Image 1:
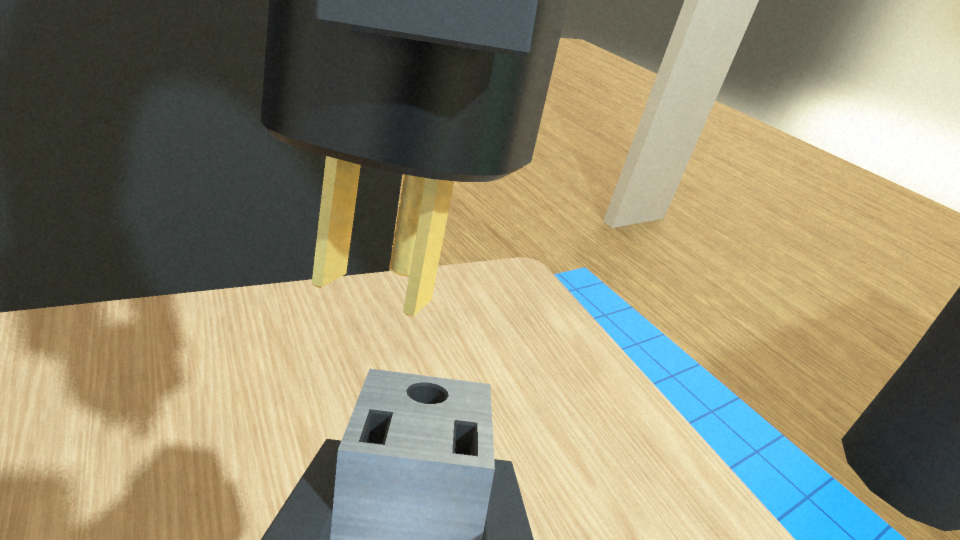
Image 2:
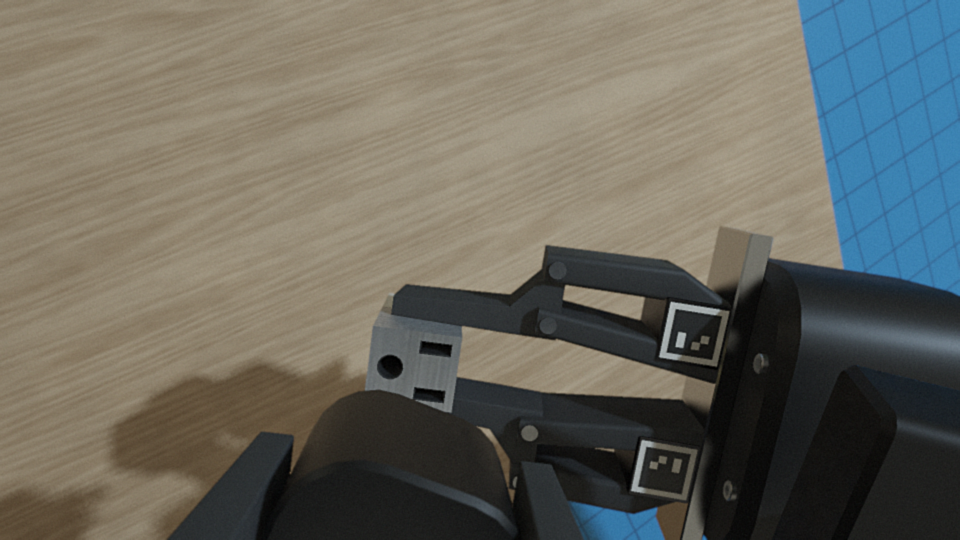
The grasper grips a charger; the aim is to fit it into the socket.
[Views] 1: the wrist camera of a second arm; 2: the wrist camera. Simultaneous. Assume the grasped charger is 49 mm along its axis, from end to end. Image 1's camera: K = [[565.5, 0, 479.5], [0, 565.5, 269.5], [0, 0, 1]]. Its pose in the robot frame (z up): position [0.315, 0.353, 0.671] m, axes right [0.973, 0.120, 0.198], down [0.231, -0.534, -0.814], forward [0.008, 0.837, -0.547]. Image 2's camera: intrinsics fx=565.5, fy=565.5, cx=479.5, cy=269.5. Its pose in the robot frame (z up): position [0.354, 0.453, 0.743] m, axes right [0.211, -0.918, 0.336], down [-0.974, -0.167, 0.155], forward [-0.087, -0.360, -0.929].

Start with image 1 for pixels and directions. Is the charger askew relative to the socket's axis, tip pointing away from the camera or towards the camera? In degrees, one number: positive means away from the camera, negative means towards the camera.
2.5
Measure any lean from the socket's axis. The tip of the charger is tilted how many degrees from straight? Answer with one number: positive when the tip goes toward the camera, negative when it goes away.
-2.5°
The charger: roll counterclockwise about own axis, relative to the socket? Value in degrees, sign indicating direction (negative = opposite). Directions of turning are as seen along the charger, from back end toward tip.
-15.8
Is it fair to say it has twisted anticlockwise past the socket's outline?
No
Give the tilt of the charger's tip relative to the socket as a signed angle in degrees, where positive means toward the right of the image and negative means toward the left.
-2.9°
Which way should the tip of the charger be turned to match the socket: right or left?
Right
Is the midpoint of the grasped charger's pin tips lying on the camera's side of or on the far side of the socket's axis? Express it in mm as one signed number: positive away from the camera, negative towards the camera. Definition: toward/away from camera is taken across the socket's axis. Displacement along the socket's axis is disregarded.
0
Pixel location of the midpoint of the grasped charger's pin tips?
(388, 283)
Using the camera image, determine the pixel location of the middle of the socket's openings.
(424, 412)
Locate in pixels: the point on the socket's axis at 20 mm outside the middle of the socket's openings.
(441, 288)
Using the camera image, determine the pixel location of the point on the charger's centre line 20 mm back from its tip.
(412, 139)
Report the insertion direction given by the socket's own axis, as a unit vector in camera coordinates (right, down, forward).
[-0.15, 0.95, 0.29]
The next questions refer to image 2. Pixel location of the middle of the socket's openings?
(412, 369)
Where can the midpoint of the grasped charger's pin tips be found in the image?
(405, 431)
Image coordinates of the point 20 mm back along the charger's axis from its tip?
(401, 474)
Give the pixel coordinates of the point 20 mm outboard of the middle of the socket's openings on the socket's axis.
(406, 401)
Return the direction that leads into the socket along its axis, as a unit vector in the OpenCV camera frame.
[-0.05, -0.18, 0.98]
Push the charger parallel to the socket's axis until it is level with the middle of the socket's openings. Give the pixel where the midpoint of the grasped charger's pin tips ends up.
(411, 396)
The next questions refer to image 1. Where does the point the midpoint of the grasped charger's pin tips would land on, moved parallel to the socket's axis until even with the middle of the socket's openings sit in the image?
(375, 408)
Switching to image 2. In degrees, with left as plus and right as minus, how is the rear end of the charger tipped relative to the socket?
-2.2°
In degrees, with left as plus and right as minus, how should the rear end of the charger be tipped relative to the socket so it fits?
+2.2°
